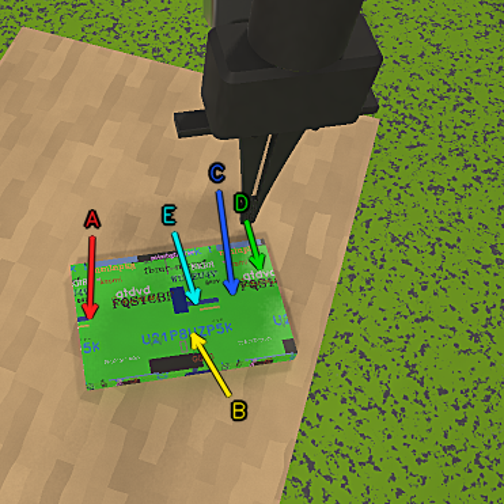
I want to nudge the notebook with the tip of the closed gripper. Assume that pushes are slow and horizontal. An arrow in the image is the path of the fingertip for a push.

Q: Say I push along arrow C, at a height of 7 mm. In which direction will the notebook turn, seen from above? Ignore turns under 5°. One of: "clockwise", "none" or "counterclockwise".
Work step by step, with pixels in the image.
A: The push goes from [219, 192] to [232, 292].
In the image, it goes mostly down.
The center of mass is at [179, 311].
The push's line passes right of the center of mass.
Pushing down, right of the center of mass, turns it clockwise.
Answer: clockwise
